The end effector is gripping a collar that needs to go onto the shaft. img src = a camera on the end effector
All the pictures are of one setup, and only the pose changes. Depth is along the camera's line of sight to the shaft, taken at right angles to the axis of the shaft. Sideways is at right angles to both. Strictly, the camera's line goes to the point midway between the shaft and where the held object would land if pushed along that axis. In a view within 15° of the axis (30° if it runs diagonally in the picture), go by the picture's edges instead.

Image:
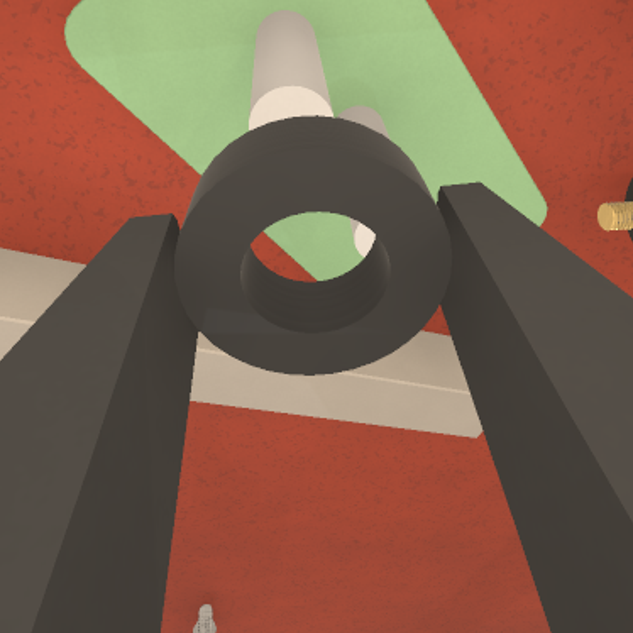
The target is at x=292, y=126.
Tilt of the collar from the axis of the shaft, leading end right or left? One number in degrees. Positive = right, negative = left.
1
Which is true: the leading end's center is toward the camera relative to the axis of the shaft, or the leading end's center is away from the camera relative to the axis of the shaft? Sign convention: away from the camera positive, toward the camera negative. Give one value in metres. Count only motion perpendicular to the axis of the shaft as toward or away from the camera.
-0.0013
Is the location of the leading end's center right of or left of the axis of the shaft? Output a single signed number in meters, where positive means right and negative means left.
0.0015
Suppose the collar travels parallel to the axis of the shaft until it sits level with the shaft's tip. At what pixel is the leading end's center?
x=300, y=118

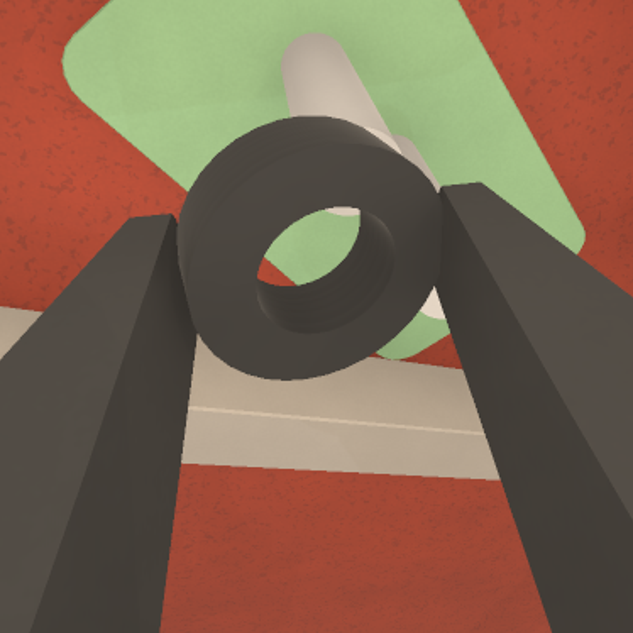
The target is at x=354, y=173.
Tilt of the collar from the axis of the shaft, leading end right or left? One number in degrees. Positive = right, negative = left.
-14
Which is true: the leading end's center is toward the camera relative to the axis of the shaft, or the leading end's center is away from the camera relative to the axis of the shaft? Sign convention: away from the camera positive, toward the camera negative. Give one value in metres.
-0.0021
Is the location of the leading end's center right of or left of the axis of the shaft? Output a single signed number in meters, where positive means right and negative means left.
-0.0082
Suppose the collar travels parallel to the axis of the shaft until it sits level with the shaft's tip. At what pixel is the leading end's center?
x=291, y=176

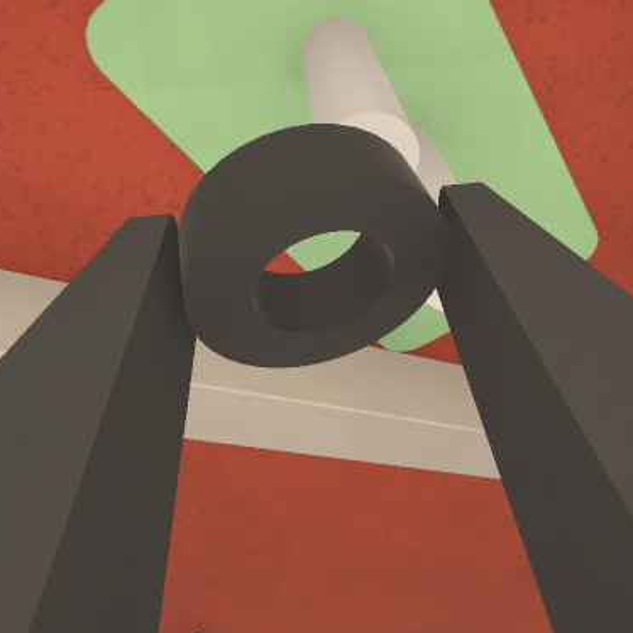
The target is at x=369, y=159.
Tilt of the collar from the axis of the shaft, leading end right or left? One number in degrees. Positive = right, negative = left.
-10
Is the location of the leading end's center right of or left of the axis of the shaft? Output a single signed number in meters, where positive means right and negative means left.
-0.0094
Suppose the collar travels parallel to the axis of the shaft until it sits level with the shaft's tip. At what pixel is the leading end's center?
x=299, y=166

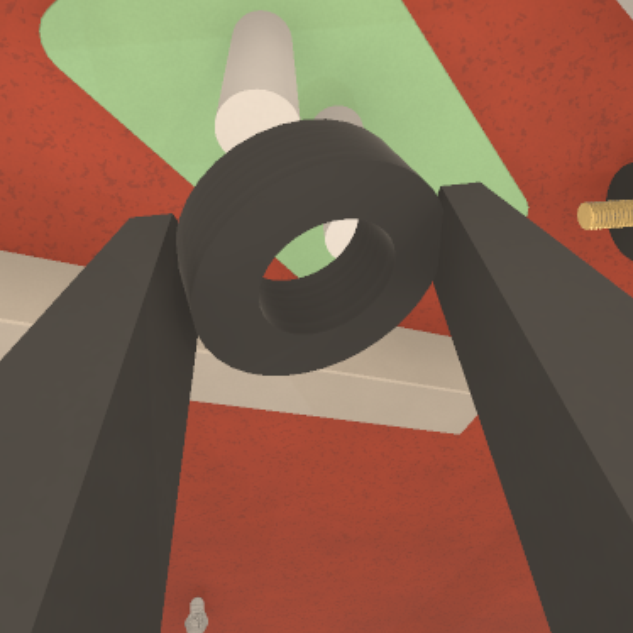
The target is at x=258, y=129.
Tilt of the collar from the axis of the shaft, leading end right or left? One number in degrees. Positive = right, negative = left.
-18
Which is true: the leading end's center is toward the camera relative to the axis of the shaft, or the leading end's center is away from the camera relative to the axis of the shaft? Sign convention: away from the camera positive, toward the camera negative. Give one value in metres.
-0.0028
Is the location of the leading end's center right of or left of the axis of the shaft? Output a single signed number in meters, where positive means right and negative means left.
0.0052
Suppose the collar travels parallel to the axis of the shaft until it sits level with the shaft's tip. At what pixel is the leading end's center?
x=291, y=114

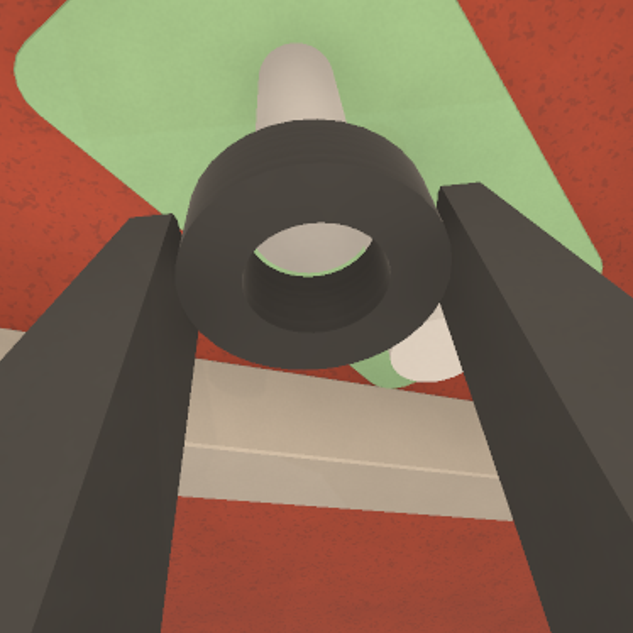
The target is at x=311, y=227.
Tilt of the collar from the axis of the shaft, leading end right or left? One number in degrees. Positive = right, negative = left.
0
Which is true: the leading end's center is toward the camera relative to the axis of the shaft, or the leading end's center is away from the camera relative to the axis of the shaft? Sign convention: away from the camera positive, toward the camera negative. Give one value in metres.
0.0000
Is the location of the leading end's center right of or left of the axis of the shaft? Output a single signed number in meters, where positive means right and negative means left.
0.0000
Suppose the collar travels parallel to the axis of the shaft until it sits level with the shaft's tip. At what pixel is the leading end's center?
x=311, y=227

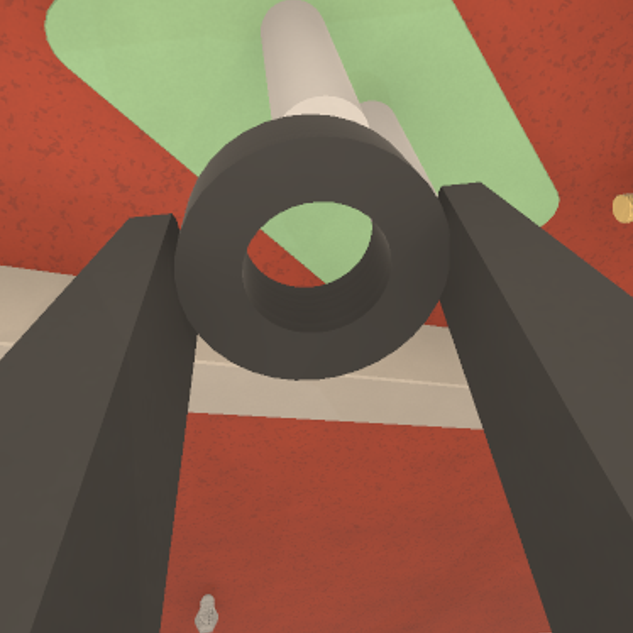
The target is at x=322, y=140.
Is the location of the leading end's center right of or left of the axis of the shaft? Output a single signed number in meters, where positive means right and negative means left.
-0.0043
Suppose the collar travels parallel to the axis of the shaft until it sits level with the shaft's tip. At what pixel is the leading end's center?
x=292, y=144

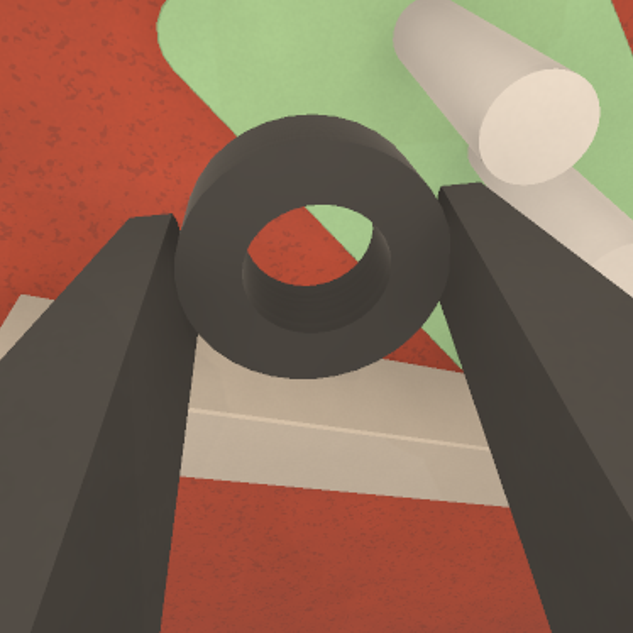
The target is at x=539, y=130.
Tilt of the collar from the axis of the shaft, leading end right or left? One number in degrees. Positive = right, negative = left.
-5
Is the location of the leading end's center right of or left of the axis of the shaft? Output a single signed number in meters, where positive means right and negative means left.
-0.0275
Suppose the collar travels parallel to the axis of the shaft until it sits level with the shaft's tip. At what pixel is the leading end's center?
x=308, y=223

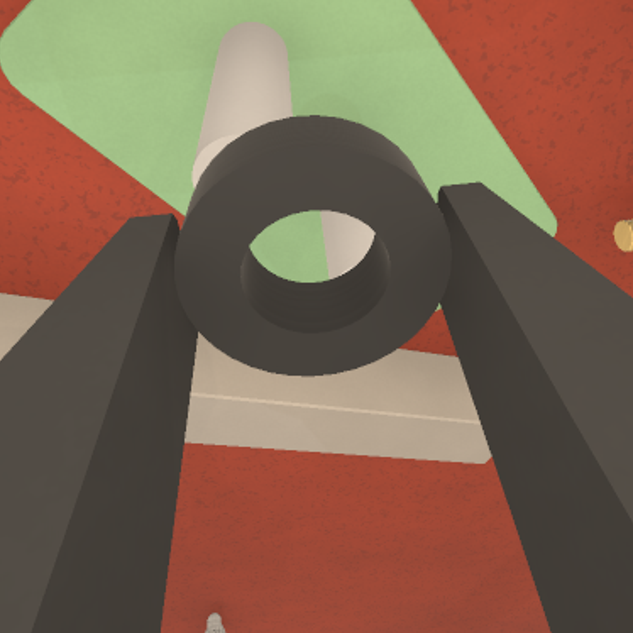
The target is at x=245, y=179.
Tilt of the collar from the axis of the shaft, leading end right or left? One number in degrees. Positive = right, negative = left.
1
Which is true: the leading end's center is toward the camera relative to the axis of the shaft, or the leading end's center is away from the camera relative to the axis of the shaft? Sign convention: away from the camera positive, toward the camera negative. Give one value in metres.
-0.0016
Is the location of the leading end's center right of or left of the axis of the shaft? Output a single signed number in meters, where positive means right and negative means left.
0.0078
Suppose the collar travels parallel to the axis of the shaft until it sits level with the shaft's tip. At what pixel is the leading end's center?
x=305, y=169
